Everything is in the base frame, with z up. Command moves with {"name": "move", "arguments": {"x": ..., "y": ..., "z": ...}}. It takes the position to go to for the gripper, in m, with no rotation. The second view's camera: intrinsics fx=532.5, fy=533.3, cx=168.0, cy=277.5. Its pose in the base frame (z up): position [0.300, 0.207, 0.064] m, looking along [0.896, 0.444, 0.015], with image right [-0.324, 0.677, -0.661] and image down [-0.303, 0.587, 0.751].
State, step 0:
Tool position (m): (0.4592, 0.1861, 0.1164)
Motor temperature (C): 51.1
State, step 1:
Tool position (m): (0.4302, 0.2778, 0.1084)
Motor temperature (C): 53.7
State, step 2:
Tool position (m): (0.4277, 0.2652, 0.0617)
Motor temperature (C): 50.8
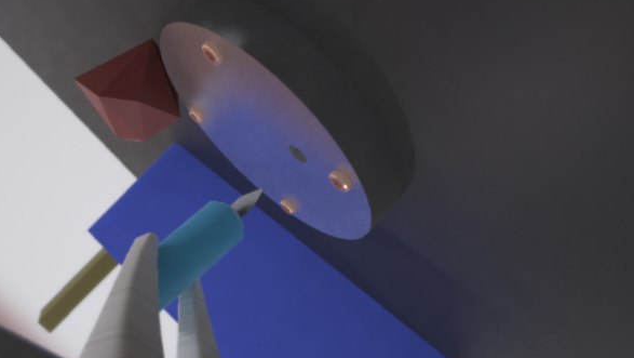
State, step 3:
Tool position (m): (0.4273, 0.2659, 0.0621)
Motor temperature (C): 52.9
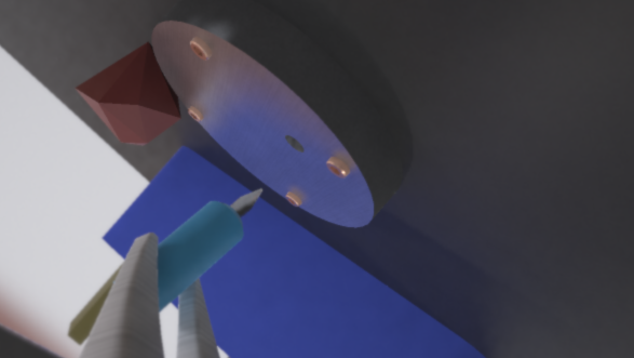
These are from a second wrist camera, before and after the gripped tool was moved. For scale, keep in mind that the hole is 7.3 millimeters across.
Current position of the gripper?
(0.4273, 0.2659, 0.0621)
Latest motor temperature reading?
52.9 C
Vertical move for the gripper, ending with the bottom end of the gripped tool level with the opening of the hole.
{"name": "move", "arguments": {"x": 0.4273, "y": 0.2659, "z": 0.0440}}
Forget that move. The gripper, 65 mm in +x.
{"name": "move", "arguments": {"x": 0.4923, "y": 0.2659, "z": 0.0621}}
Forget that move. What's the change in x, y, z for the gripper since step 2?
(-0.0004, 0.0007, 0.0004)
